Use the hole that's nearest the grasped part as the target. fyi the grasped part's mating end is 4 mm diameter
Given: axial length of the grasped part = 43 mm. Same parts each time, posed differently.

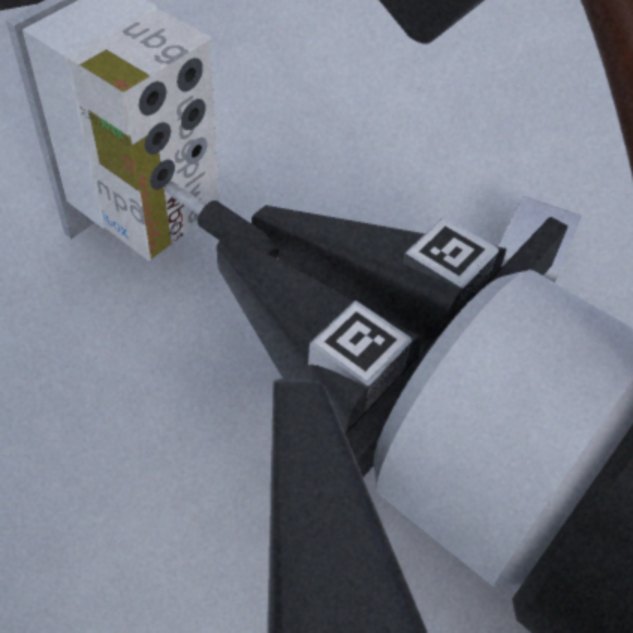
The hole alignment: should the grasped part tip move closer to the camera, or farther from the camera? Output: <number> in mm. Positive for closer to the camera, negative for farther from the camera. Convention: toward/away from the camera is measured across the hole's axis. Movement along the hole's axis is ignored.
3.6
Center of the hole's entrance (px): [162, 174]
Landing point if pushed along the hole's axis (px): [164, 183]
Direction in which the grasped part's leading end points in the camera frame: [-0.72, -0.50, 0.47]
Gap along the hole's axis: 1.6 mm

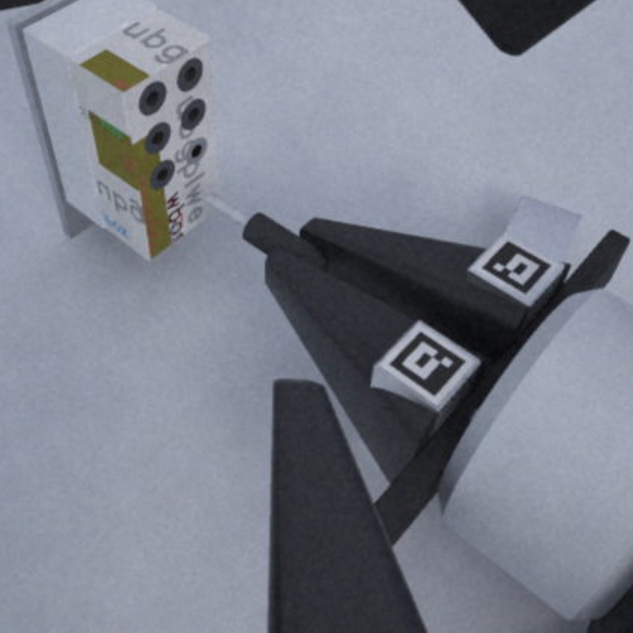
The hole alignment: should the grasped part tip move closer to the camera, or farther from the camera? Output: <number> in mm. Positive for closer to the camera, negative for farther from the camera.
2.1
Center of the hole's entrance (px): [162, 174]
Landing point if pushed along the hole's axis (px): [169, 171]
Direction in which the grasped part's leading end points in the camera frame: [-0.74, -0.50, 0.45]
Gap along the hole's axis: 17.1 mm

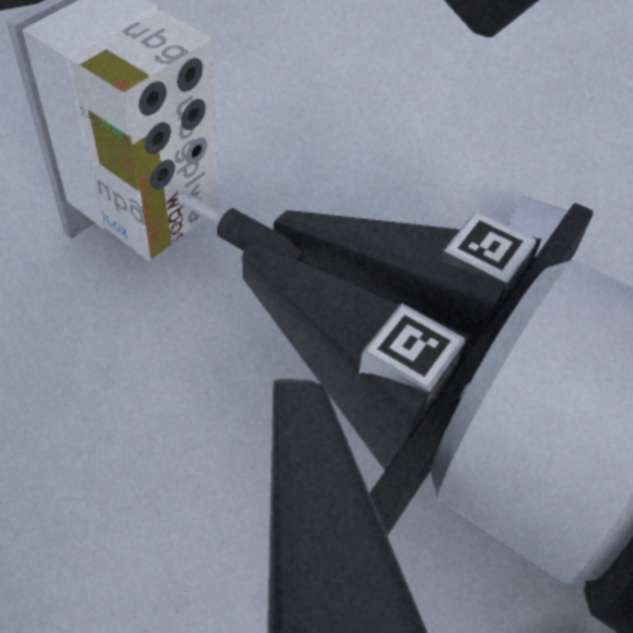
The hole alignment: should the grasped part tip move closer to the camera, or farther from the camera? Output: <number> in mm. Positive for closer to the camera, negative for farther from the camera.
-1.4
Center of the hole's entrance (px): [162, 174]
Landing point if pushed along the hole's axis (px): [155, 179]
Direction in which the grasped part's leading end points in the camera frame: [-0.79, -0.45, 0.42]
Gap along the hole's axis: 10.8 mm

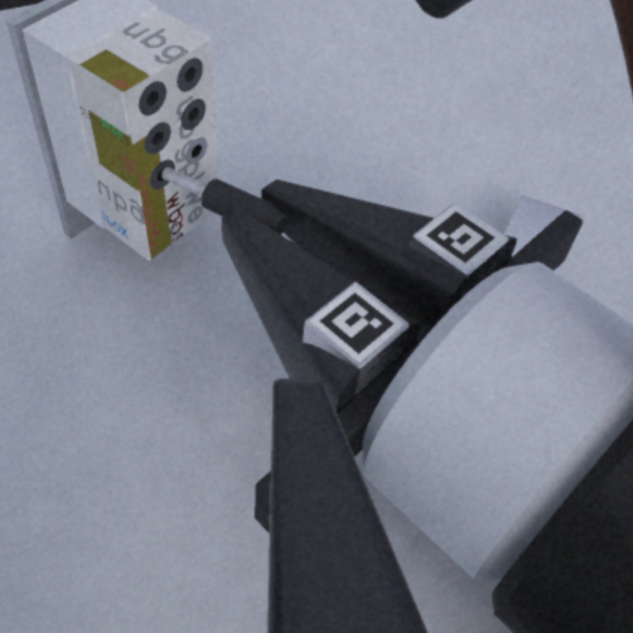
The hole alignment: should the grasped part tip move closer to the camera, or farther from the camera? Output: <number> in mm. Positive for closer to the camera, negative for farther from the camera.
-1.2
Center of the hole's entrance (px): [162, 174]
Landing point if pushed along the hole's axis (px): [162, 170]
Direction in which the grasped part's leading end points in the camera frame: [-0.80, -0.39, 0.45]
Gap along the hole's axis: 1.0 mm
